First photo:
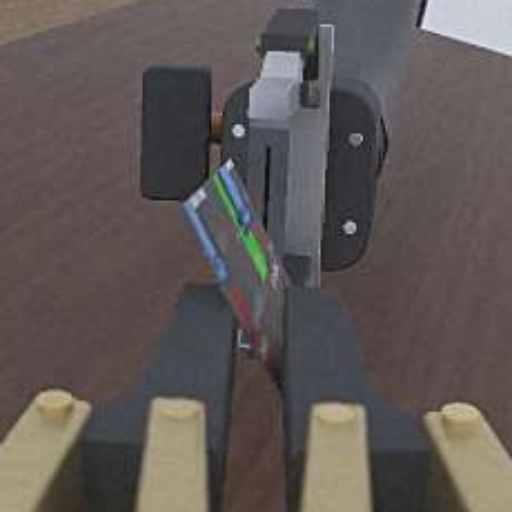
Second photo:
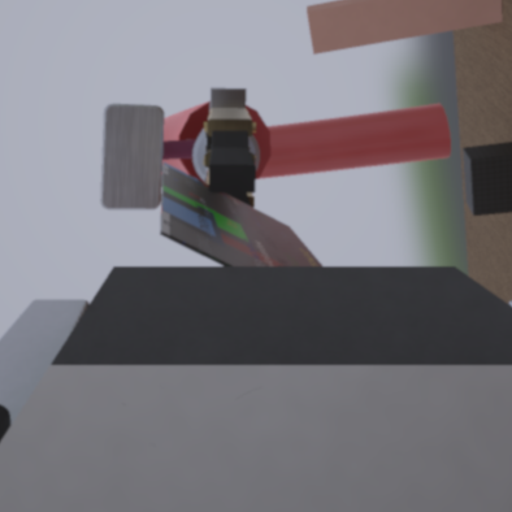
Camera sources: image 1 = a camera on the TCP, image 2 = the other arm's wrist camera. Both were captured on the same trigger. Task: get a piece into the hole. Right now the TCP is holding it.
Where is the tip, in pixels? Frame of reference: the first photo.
[273, 250]
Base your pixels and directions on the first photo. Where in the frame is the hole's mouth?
[264, 241]
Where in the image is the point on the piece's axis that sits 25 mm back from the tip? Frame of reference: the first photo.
[269, 270]
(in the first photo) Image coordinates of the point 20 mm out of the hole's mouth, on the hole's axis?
[263, 264]
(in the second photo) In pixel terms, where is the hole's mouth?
[284, 295]
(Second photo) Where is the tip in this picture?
[277, 290]
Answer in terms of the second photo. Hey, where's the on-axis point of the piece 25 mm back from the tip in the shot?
[256, 250]
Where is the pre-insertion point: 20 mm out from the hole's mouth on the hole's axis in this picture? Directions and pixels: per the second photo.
[273, 261]
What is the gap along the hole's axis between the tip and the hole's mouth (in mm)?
8.6
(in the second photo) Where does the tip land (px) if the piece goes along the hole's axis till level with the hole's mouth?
[282, 307]
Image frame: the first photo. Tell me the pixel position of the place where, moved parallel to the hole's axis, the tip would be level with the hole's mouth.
[273, 241]
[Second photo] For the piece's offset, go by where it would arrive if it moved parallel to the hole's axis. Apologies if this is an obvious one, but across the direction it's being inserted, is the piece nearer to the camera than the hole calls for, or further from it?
further
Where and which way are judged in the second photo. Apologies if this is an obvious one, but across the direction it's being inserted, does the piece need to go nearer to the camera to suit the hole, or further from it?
nearer
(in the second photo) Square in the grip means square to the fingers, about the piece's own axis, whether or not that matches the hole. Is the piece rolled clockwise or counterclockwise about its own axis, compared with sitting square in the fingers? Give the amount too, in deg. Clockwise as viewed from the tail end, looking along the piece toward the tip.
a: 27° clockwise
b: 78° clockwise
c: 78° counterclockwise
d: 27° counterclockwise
d
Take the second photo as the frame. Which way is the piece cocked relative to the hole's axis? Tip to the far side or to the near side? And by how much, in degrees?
4° to the far side
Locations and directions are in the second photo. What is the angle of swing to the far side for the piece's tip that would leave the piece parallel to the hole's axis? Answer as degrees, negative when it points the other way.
-4
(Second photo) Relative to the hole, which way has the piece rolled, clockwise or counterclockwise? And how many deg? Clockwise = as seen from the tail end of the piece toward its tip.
28° counterclockwise
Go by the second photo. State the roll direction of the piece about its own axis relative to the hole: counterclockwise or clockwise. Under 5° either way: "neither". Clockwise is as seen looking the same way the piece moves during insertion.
counterclockwise
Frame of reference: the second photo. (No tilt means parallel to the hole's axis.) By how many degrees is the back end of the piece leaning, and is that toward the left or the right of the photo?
5°, toward the left.
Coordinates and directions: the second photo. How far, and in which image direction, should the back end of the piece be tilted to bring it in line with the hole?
5° to the right
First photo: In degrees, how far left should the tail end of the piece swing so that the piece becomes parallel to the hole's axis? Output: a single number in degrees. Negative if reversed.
-2
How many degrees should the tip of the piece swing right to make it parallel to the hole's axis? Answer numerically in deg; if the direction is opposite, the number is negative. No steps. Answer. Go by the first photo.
-2
